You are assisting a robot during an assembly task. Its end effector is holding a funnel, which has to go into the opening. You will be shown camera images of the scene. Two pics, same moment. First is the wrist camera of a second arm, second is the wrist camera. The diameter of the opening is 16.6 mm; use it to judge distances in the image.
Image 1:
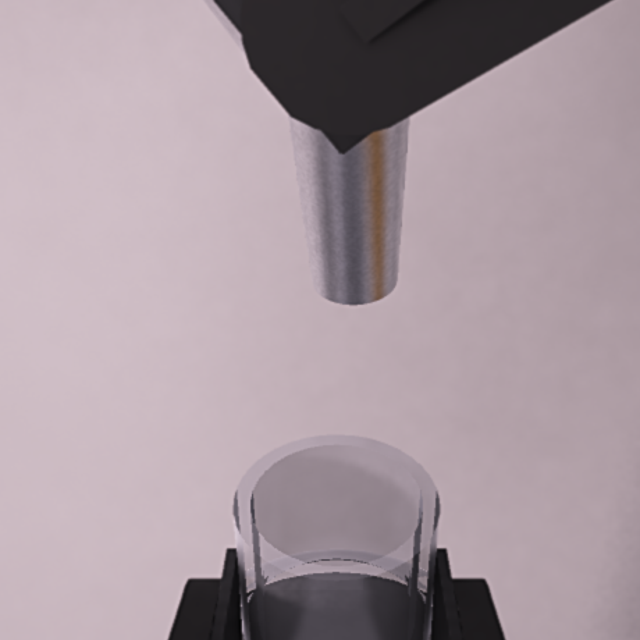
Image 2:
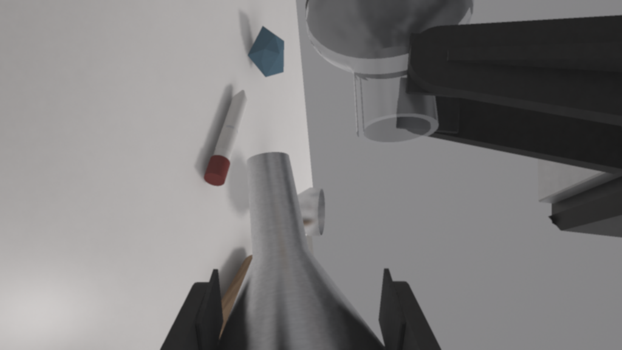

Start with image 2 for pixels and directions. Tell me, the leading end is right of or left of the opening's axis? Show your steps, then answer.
Leading end at [268, 159], opening at [396, 130]
Gap along the axis ≈ 6.5 mm
Pushed straight in, it lands at [268, 134]
Its miss has a component of 128.7 px left
Scale that way ≈ 3.99 px/mm
Offset = 128.7 / 3.99 = 32.3 mm
Answer: left
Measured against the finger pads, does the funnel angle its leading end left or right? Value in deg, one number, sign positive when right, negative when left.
-9
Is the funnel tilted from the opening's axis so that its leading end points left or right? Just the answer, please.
left
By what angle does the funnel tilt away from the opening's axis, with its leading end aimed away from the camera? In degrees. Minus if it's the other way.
-2
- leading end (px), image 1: [354, 278]
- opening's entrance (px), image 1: [336, 500]
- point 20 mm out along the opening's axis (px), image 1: [336, 325]
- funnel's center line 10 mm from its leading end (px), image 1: [352, 209]
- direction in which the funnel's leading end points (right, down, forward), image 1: [0.04, 0.76, 0.65]
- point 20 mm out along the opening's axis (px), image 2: [403, 209]
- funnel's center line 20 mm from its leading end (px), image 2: [279, 239]
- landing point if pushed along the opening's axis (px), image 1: [354, 322]
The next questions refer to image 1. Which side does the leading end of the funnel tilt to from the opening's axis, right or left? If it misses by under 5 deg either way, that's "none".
none
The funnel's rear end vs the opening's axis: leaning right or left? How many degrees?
2 deg left
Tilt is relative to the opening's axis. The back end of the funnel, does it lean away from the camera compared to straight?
No
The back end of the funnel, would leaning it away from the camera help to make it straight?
Yes
